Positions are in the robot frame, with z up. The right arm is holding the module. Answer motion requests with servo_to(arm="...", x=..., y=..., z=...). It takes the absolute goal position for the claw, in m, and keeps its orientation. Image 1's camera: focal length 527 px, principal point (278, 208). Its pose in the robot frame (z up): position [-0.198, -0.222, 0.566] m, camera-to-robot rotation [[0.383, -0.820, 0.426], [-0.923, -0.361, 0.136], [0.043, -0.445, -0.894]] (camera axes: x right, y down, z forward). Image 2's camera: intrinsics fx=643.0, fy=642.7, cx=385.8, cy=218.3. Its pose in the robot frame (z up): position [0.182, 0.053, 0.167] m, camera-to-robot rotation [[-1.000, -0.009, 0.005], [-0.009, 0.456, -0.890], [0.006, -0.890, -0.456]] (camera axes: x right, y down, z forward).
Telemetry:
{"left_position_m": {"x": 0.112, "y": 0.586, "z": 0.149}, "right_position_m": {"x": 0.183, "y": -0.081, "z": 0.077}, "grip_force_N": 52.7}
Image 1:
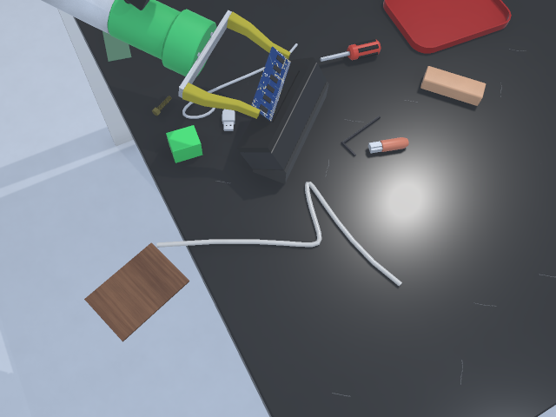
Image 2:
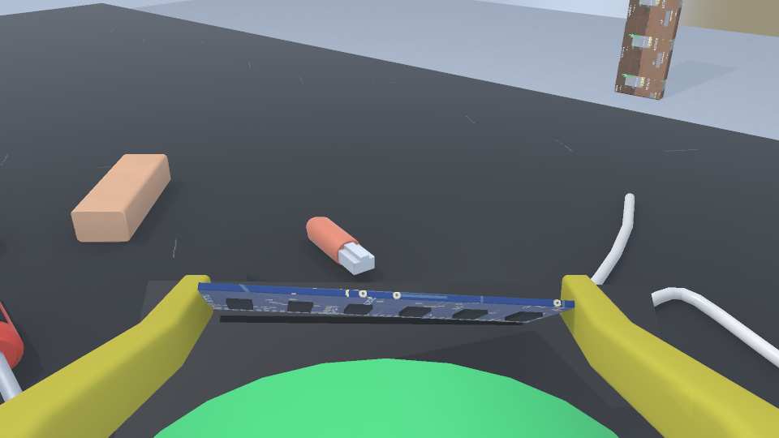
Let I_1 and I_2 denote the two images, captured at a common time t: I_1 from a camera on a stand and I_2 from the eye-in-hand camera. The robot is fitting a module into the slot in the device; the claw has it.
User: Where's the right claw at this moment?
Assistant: {"x": 0.183, "y": -0.081, "z": 0.077}

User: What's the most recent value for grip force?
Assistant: 52.7 N
